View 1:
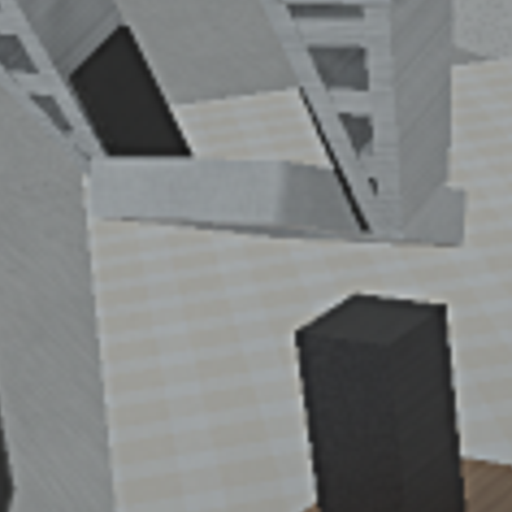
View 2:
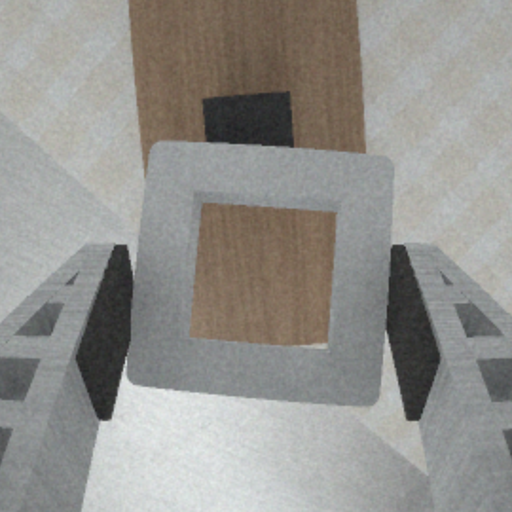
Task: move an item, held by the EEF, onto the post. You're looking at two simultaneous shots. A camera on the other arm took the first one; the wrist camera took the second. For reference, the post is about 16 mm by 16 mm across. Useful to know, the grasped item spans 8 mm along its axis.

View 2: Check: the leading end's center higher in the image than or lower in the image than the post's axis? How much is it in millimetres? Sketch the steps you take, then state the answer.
Leading end at [263, 274], post at [249, 137]
Gap along the axis ≈ 20.0 mm
Pushed straight on, it lands at [260, 242]
Its miss has a component of 105.1 px down in the image
Scale that way ≈ 5.32 px/mm
Offset = 105.1 / 5.32 = 19.8 mm
Answer: Lower, 19.8 mm

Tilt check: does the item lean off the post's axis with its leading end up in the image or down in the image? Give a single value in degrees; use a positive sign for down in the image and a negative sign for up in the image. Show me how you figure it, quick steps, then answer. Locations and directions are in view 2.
Leading end at [263, 274]
10 mm back along its center line: [259, 267]
If it were straight, that would be at [265, 296]
The difference has a component of 27.6 px up in the image
At about 7.02 px/mm, that's 27.6 / 7.02 = 3.9 mm
Its back end leans asin(3.9 / 10) = 23° that way, so its leading end points down in the image
Answer: 23

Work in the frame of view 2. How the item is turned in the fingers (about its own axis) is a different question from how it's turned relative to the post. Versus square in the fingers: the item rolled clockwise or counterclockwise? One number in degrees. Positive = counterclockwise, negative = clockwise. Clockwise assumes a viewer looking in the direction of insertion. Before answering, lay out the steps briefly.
Across its leading end, its midline runs from [149, 265] to [380, 283]
Square in the fingers, that would run from [149, 275] to [380, 274]
So it's rolled about 5° clockwise
Answer: -5

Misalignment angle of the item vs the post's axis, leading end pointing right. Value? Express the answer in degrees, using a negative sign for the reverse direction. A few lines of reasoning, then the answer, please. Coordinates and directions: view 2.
Leading end at [263, 274]
10 mm back along its center line: [259, 267]
If it were straight, that would be at [265, 296]
The difference has a component of 5.5 px left
At about 7.39 px/mm, that's 5.5 / 7.39 = 0.7 mm
Its back end leans asin(0.7 / 10) = 4° that way, so its leading end points right
Answer: 4

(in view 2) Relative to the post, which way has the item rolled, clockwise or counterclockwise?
Clockwise

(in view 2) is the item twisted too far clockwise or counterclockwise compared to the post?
clockwise
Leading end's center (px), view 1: [276, 231]
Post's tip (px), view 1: [370, 318]
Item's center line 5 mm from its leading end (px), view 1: [279, 193]
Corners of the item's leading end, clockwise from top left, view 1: [81, 215], [276, 223], [468, 248], [276, 238]
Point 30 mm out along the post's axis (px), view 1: [347, 116]
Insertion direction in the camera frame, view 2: [-0.03, -0.32, 0.95]
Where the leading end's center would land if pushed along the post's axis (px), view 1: [295, 370]

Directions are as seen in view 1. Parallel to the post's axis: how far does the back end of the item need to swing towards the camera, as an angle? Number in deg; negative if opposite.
21

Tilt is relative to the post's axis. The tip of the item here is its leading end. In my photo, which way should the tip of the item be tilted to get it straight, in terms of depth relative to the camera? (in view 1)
Away from the camera

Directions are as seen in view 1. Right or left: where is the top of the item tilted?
right

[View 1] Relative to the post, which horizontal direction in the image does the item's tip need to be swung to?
Right
